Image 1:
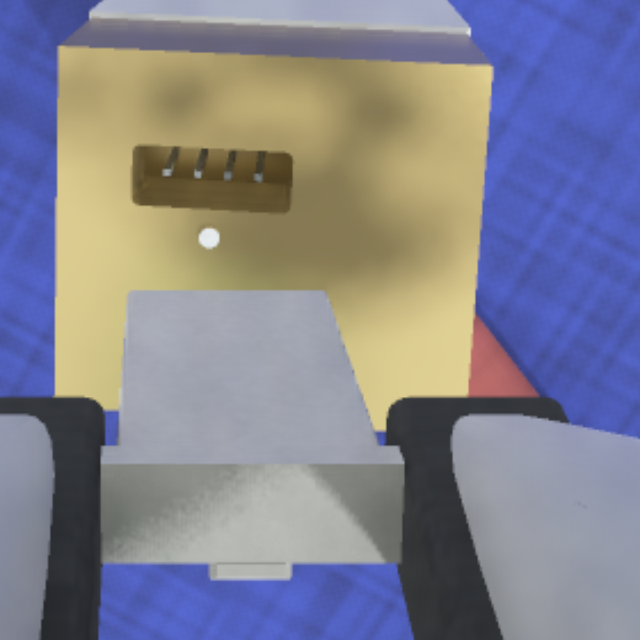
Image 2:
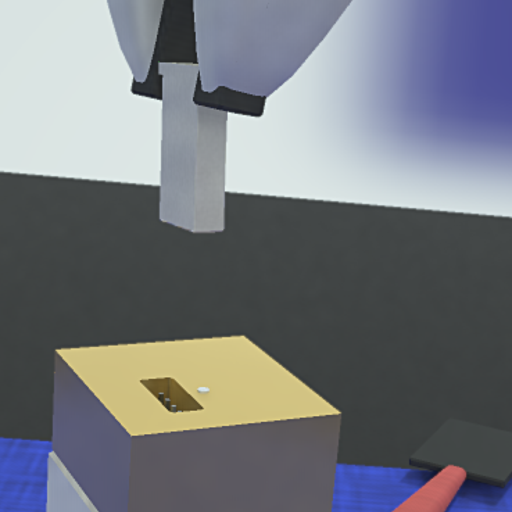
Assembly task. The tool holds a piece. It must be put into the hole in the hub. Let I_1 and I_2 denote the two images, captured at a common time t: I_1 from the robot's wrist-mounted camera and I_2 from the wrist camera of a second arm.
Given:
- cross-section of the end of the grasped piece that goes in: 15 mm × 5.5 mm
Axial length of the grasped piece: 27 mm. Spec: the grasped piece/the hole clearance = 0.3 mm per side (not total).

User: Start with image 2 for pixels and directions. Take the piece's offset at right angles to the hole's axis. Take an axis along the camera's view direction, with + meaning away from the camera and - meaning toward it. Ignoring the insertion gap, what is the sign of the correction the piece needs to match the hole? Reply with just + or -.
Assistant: -
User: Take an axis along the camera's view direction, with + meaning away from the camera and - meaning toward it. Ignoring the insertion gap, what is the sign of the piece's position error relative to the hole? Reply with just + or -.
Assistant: +
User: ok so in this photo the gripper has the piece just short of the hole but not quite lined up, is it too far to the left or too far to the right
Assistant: too far to the right
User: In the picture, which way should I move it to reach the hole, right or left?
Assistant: left
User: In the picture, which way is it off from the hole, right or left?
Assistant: right
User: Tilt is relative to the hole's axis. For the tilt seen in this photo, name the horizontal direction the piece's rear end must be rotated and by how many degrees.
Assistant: Right, 2.0°
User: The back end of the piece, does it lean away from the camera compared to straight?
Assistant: Yes
